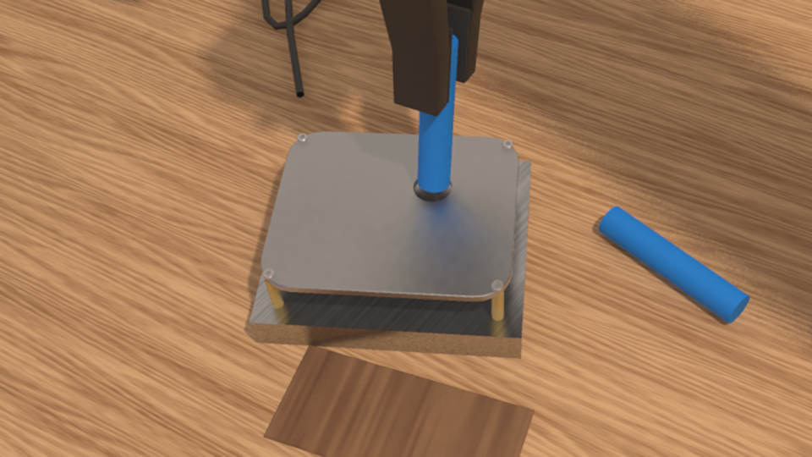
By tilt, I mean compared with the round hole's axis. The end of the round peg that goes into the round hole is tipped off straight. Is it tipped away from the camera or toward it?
toward
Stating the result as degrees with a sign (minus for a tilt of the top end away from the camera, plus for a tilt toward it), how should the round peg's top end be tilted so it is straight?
+9°
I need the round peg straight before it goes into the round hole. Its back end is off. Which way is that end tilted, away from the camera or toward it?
Away from the camera.
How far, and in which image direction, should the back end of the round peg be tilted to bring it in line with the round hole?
6° to the left
